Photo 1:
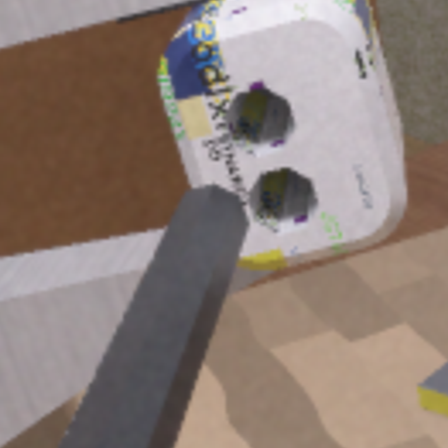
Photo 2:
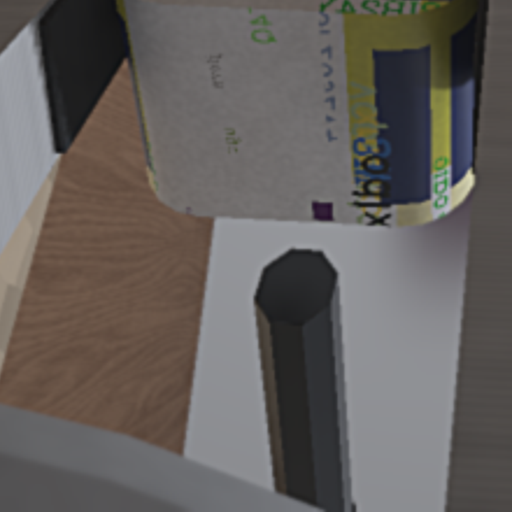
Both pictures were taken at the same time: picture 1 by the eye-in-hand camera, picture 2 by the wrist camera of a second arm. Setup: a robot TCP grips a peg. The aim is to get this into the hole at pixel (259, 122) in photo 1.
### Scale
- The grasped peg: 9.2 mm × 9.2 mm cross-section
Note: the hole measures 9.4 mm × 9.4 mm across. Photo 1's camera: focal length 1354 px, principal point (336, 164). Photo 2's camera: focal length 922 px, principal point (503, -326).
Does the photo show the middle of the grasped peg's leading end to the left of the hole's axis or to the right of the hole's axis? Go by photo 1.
left
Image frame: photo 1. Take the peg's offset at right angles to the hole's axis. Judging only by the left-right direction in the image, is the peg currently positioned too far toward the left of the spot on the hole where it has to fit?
Yes
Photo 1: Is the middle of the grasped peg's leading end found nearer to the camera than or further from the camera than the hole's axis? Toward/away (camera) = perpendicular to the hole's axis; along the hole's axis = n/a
further
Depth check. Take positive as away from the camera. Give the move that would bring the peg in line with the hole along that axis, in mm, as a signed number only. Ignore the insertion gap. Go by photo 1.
-9.2
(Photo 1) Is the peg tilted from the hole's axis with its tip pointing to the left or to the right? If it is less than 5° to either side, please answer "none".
none
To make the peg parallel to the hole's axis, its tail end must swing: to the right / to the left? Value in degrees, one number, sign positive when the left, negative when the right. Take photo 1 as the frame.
-2
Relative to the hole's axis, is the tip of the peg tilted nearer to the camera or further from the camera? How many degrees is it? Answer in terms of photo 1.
nearer, 1°
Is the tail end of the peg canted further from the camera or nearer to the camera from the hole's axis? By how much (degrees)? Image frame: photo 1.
further, 1°
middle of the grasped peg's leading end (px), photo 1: (211, 218)
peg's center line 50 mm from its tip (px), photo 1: (130, 414)
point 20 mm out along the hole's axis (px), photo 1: (246, 169)
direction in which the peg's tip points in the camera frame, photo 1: [0.06, -0.32, 0.94]
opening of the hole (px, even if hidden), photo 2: (356, 139)
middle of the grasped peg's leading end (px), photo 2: (296, 284)
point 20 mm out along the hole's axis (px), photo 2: (362, 253)
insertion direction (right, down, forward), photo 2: [0.02, -0.92, -0.39]
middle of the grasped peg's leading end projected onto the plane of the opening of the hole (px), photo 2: (286, 189)
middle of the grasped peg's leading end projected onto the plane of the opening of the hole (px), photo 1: (224, 178)
